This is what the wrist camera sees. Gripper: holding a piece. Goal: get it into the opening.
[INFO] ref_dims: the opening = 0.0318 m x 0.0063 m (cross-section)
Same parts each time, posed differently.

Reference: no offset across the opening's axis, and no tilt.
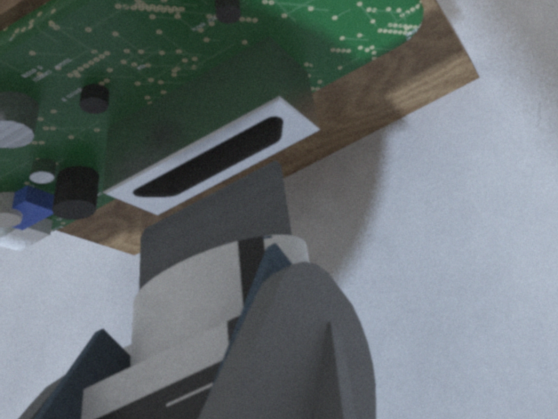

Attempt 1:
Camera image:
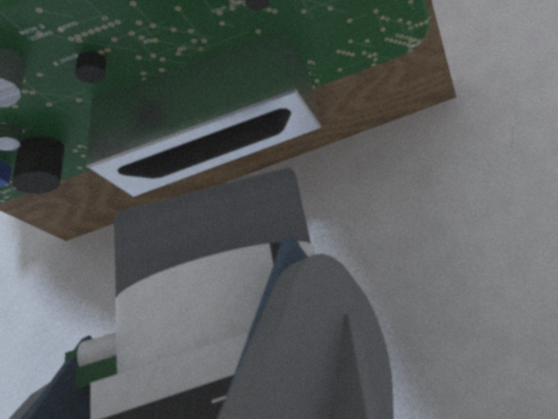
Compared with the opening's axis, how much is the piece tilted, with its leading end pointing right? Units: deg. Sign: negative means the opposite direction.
-3

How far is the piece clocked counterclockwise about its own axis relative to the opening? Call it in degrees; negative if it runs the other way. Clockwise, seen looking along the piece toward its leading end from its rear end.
-13

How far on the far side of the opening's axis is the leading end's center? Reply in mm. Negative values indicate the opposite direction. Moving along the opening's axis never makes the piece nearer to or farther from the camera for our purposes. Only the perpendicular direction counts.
0

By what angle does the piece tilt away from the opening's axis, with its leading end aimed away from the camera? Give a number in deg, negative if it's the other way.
-5

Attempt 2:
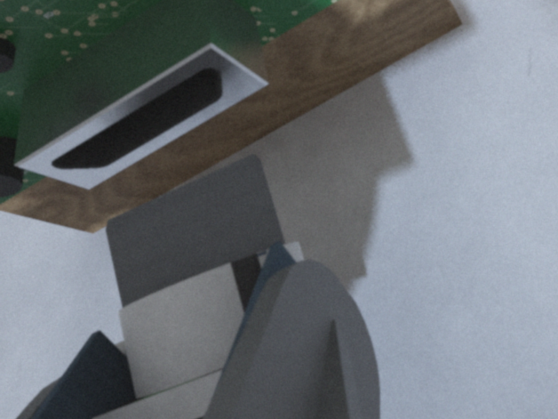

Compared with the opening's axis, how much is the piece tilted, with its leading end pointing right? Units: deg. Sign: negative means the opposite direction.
-10

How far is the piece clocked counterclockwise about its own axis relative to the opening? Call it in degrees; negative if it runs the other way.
-2

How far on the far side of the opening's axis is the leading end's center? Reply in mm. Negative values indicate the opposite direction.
6

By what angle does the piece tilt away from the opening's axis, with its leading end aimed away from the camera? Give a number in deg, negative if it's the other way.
-17

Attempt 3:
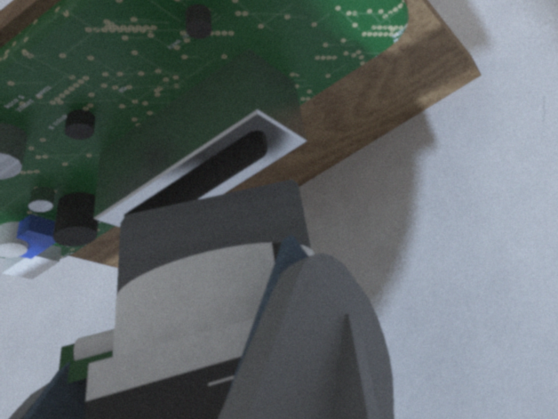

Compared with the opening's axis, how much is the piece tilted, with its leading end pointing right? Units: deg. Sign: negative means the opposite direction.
-1

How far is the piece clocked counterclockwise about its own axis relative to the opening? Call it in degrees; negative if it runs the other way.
-34

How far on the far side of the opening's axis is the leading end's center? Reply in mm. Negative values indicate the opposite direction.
0

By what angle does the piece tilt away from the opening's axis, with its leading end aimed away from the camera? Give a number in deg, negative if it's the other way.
1

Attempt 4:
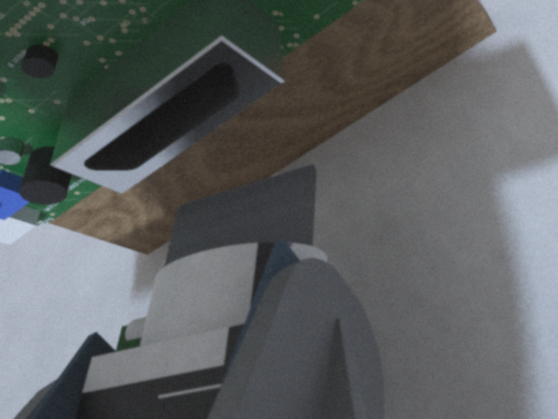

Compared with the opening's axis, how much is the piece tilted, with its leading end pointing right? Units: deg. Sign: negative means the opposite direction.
8

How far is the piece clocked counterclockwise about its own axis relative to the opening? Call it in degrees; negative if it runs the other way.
-8

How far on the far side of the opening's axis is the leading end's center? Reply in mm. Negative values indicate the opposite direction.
11

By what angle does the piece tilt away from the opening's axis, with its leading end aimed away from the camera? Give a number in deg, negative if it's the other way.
-8

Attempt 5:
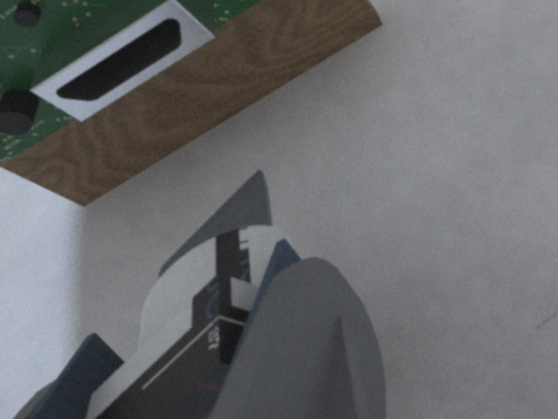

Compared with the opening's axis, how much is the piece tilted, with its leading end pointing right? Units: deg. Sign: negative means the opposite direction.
2

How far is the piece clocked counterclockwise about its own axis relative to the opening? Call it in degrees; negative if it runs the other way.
13

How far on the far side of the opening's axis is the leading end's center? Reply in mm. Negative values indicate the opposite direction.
3

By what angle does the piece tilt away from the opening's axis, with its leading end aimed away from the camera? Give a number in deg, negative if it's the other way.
8

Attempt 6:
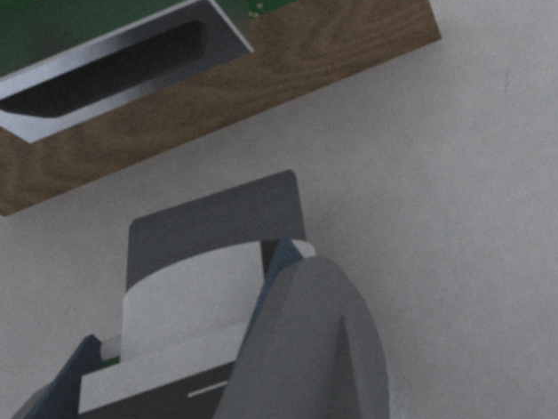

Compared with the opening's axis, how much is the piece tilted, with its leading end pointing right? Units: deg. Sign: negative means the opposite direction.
0

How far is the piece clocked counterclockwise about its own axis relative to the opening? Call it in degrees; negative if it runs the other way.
-7

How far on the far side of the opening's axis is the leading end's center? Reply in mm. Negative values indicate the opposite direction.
22

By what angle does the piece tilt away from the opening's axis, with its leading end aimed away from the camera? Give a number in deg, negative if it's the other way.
0

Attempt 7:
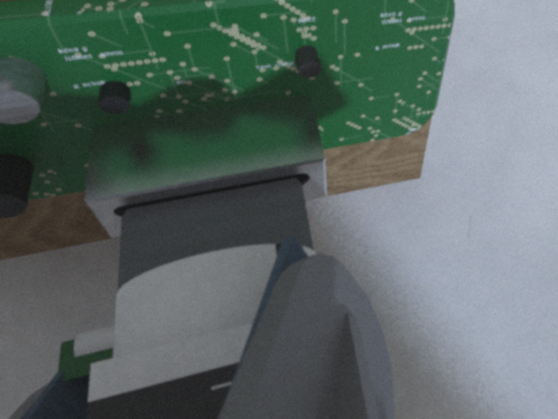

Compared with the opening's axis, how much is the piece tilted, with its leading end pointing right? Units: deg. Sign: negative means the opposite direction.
0

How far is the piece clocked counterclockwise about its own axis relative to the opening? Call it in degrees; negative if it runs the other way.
0

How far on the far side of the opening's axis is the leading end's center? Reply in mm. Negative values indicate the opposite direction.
-1

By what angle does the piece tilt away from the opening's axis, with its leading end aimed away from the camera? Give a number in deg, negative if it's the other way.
0
